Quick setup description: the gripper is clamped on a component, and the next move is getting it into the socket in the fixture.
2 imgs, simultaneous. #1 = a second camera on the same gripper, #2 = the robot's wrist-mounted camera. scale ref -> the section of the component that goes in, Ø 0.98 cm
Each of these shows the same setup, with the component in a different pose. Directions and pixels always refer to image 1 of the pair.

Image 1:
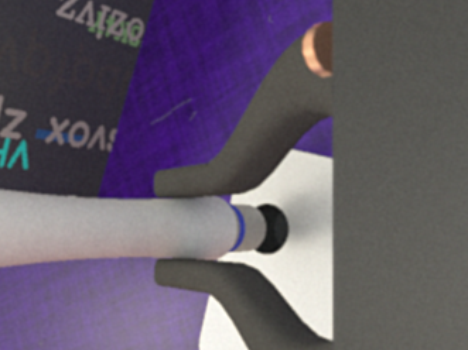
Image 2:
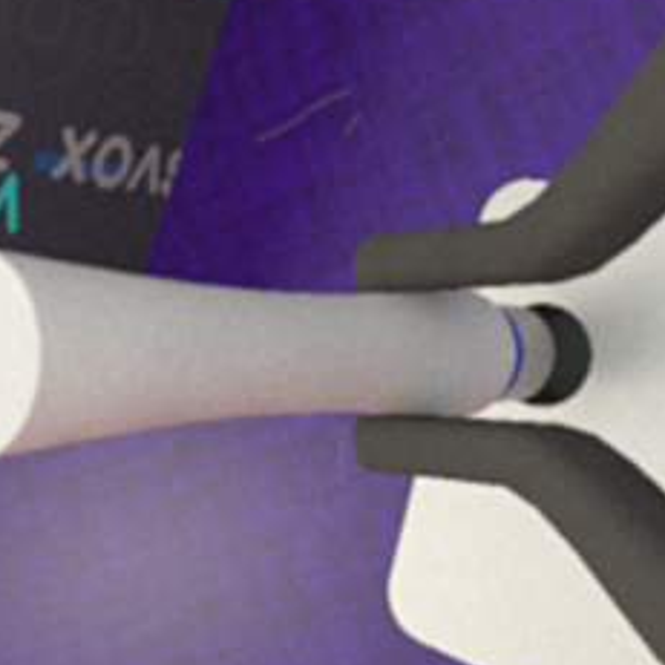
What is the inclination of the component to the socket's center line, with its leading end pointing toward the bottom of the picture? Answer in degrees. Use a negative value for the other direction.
0.0
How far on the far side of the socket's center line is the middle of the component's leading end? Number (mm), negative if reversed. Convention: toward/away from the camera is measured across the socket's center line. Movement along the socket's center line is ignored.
0.2
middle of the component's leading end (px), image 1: [248, 228]
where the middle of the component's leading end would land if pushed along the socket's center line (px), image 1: [265, 228]

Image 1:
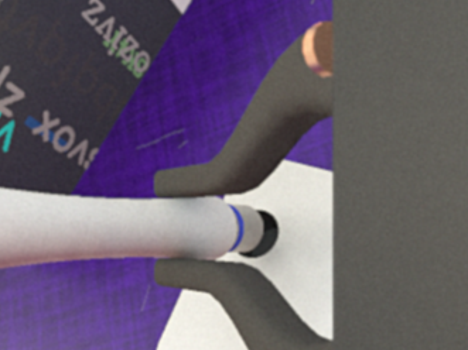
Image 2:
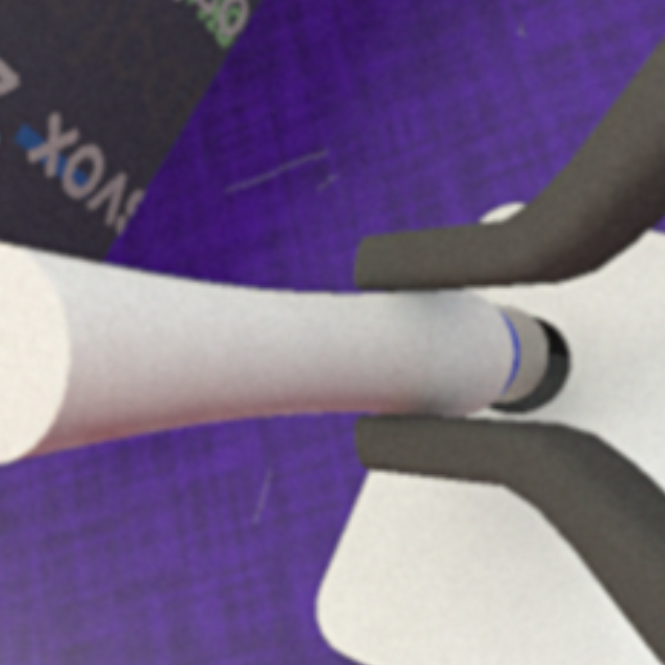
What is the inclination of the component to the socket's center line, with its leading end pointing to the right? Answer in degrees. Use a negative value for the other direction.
11.6
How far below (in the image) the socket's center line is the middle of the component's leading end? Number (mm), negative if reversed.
0.5
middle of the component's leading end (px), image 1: [245, 228]
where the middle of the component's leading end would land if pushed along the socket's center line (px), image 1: [254, 235]
